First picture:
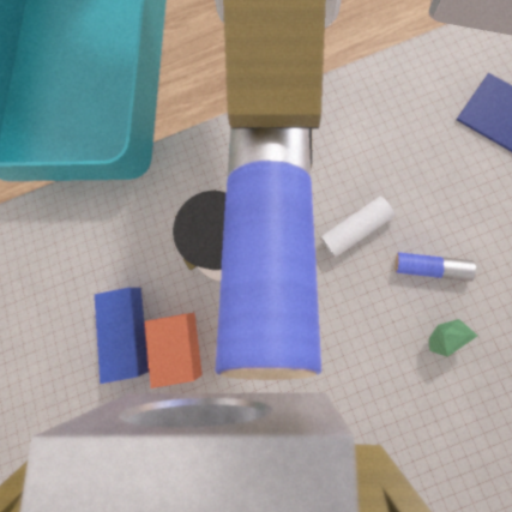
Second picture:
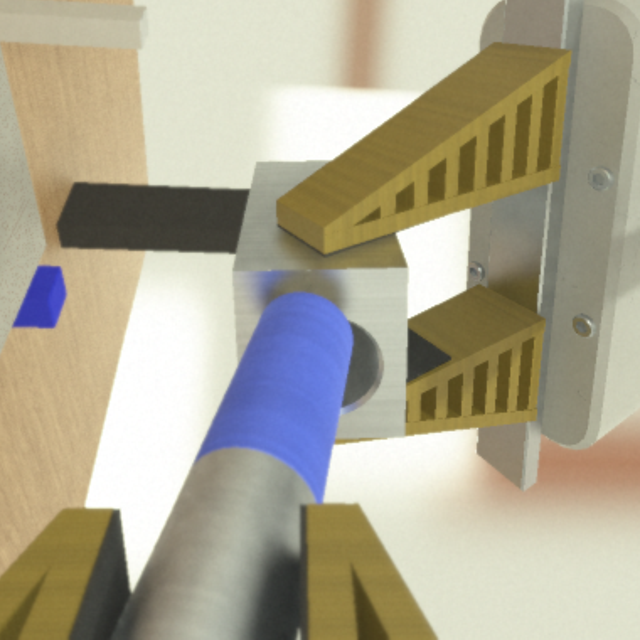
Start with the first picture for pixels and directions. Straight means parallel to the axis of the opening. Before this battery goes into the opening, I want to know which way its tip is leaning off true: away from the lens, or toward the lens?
Toward the lens
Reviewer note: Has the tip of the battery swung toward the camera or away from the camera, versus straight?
The tip has swung 11° toward the camera.
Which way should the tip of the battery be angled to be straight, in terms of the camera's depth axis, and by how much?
Away from the camera, 11°
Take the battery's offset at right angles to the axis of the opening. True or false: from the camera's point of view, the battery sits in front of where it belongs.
False
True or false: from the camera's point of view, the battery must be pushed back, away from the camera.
False
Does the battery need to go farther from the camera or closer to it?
Closer to the camera, by 2.1 mm.
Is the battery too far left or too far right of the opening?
right
